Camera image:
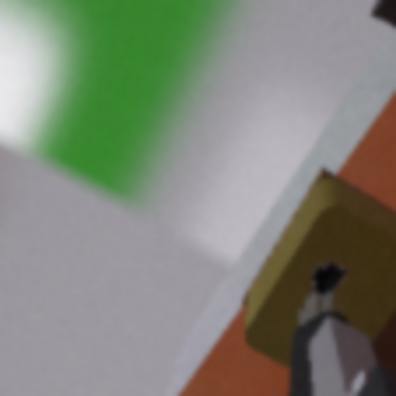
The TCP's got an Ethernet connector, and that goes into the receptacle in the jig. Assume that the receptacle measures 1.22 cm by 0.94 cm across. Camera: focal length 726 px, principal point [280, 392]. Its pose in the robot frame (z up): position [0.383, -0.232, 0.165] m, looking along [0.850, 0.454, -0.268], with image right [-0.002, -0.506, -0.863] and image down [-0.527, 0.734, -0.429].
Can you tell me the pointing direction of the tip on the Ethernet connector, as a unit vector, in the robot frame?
[1.00, -0.08, -0.02]
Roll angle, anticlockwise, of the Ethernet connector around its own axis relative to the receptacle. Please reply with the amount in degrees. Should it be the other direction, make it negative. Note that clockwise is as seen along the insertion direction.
-22
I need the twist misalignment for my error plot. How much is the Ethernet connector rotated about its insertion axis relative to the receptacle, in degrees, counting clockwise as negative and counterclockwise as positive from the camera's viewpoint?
-22°
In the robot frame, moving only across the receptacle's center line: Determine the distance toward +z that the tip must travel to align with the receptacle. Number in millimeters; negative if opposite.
-5
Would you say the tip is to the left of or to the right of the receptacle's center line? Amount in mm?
4 mm left
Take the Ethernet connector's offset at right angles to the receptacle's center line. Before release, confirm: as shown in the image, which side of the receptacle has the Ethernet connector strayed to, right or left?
Left
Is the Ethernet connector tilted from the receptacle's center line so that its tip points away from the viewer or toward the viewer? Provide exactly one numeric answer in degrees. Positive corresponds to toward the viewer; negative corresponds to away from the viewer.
3
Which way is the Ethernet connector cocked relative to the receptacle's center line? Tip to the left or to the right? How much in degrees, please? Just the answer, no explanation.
4 degrees right
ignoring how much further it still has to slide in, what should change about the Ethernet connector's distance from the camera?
make it farther
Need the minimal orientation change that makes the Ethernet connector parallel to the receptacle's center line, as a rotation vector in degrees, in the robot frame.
[0, -1, 5]
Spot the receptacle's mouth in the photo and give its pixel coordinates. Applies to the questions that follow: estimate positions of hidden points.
[329, 280]
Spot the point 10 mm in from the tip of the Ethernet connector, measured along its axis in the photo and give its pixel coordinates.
[321, 324]
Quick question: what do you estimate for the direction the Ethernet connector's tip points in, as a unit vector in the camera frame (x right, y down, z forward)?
[0.05, -0.58, 0.81]
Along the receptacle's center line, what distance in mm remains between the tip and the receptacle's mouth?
Unclear from this far: about 7 to 34 mm. A closer look would help.
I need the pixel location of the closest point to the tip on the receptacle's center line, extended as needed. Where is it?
[334, 316]
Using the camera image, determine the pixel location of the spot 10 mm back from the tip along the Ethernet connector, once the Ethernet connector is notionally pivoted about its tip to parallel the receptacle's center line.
[323, 322]
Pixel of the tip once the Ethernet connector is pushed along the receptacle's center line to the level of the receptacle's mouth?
[317, 272]
